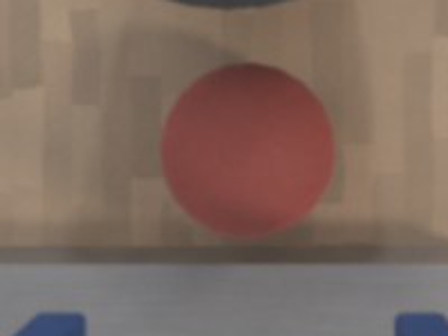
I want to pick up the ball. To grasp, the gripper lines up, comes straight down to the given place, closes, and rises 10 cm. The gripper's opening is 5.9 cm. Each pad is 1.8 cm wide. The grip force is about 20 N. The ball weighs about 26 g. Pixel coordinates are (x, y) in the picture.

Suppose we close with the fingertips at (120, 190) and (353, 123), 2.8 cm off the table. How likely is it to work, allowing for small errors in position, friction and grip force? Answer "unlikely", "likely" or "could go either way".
could go either way
